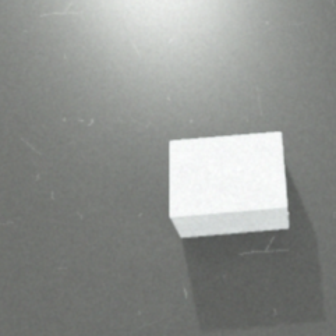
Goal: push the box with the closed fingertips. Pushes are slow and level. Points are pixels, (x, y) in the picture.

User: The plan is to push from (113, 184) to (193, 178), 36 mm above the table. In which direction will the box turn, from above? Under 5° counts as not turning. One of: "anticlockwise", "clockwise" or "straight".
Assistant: straight
